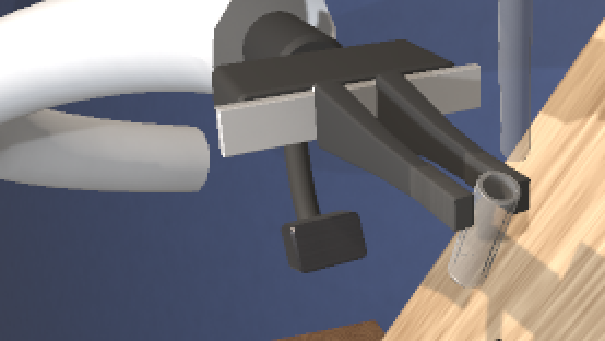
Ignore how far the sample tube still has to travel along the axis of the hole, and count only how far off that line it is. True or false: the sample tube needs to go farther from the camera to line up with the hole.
True
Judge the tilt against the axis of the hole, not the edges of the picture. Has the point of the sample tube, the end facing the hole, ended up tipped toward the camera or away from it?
Away from it
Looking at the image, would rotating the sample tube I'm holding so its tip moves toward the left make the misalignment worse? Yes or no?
No
